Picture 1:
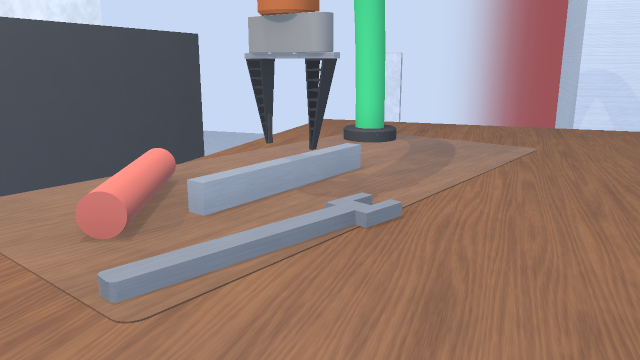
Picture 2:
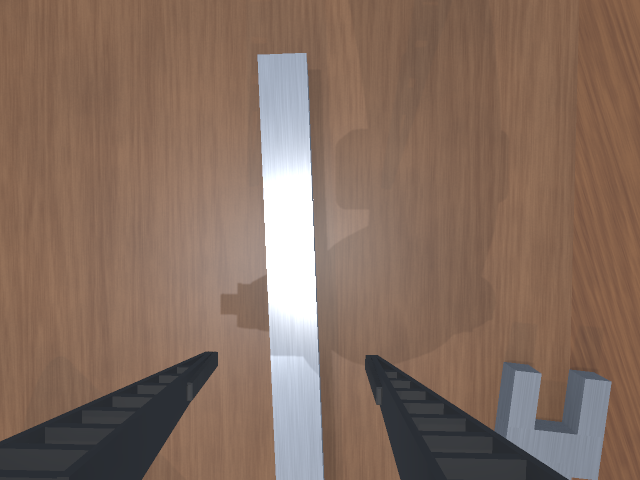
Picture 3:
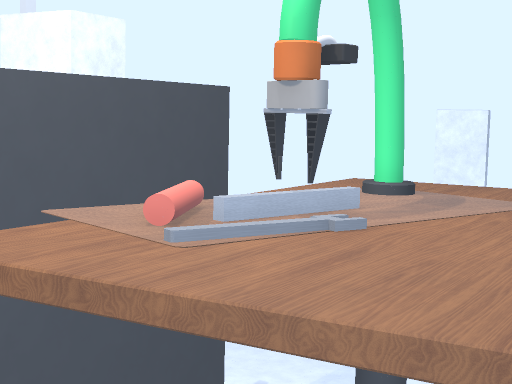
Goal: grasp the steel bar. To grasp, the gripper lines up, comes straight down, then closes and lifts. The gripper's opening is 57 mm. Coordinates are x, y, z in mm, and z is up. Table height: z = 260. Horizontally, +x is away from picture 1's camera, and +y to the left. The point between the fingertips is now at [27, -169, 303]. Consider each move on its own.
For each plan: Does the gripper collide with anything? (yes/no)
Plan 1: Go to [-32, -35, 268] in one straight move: yes
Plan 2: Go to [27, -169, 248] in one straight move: yes
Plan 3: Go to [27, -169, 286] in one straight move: no
